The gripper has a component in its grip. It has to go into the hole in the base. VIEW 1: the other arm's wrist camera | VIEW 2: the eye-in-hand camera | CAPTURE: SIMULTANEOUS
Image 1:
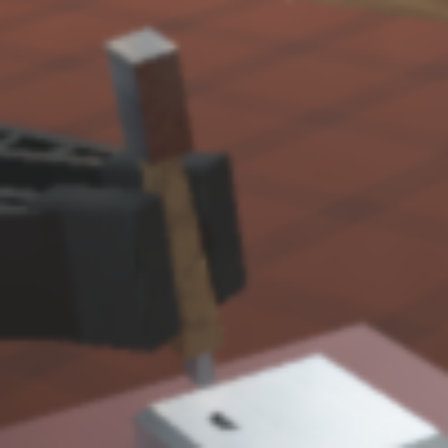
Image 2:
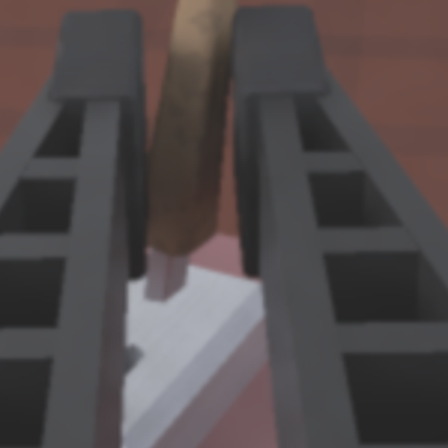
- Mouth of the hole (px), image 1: [221, 422]
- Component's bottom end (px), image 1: [199, 380]
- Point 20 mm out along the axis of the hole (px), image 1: [213, 280]
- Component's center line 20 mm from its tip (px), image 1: [176, 244]
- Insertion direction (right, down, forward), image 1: [0.05, 0.96, 0.29]
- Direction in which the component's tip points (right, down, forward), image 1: [0.13, 0.90, 0.42]
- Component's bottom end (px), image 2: [166, 290]
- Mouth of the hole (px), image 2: [125, 363]
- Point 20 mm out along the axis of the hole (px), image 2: [115, 177]
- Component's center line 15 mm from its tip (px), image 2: [187, 148]
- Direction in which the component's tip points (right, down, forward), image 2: [-0.11, 0.95, 0.30]
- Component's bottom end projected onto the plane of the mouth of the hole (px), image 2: [169, 362]
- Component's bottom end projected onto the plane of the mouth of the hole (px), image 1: [203, 436]
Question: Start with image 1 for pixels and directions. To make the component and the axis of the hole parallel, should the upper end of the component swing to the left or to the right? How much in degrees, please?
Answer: 5° right
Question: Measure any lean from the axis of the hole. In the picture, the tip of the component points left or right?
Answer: right
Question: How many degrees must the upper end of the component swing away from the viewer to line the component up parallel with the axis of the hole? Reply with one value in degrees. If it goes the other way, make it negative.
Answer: 8
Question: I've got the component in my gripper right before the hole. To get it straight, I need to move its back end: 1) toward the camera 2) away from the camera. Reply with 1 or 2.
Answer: 2
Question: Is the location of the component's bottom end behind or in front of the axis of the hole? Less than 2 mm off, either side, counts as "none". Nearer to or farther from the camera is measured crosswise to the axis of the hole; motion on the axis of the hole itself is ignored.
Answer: In front
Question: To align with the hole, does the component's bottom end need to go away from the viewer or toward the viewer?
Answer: Away
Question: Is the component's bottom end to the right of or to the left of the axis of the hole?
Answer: Left
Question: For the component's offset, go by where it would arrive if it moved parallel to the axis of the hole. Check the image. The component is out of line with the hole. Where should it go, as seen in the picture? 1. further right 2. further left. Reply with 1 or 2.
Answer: 1
